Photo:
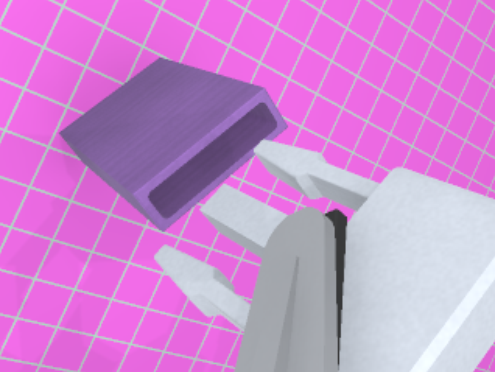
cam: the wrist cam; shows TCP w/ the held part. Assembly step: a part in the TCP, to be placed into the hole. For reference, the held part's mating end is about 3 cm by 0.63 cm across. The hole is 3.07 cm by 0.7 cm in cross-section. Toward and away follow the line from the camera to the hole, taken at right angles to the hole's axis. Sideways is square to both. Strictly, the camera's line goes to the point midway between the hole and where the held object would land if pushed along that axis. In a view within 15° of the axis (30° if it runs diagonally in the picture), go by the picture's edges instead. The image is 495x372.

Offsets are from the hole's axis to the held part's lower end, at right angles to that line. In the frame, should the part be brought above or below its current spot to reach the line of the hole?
Above

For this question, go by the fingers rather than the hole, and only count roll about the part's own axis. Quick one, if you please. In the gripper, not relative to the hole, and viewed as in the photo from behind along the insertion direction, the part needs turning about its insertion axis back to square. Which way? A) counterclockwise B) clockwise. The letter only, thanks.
A

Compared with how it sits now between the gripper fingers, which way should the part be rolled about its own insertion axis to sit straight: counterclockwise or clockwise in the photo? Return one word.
counterclockwise

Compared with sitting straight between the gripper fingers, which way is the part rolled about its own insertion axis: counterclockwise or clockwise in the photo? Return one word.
clockwise

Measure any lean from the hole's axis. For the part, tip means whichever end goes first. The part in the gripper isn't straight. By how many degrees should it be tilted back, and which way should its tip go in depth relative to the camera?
7°, tip away from the camera

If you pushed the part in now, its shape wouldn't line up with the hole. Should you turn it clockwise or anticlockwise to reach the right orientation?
Turn it clockwise.

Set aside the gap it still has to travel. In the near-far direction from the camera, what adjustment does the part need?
Move it farther from the camera.

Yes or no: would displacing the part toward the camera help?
No

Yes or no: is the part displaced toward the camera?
Yes
